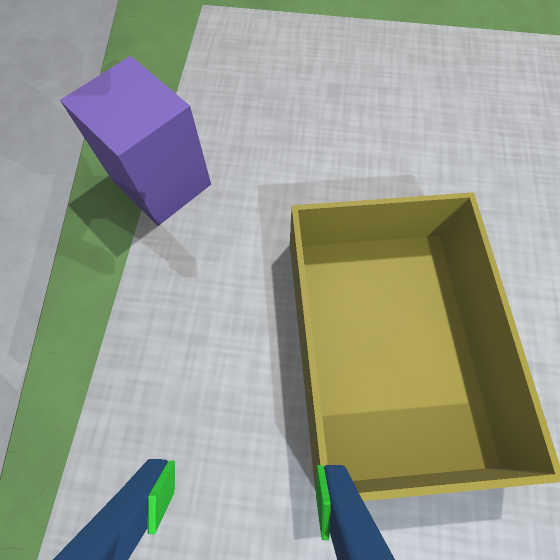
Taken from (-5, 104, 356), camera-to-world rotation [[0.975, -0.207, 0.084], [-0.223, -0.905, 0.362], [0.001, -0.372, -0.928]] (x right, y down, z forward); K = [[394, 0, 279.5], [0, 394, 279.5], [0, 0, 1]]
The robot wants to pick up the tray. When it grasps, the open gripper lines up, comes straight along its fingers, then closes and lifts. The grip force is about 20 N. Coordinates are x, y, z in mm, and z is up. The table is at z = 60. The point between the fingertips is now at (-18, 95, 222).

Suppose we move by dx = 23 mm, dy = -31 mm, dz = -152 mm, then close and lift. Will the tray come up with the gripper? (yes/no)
no

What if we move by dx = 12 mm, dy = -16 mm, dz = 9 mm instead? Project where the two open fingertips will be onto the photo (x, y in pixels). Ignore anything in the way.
(220, 530) and (378, 535)

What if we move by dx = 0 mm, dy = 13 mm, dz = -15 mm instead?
(180, 430) and (302, 434)

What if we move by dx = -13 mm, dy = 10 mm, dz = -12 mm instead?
(142, 449) and (268, 453)

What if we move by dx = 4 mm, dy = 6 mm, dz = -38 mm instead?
(206, 448) and (314, 451)
